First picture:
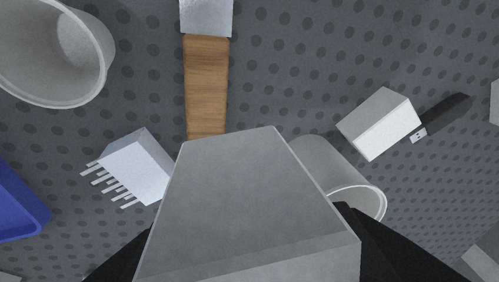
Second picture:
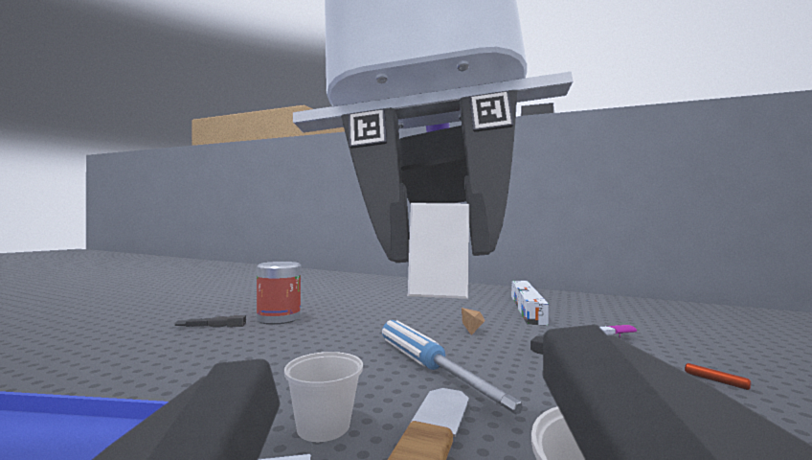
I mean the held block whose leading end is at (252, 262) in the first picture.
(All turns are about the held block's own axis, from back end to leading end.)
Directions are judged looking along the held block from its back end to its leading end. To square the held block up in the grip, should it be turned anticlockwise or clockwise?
clockwise

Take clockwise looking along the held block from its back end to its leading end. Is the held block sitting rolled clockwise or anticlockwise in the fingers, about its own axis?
anticlockwise

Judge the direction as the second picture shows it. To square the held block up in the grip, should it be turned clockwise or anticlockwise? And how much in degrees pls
anticlockwise, 7°
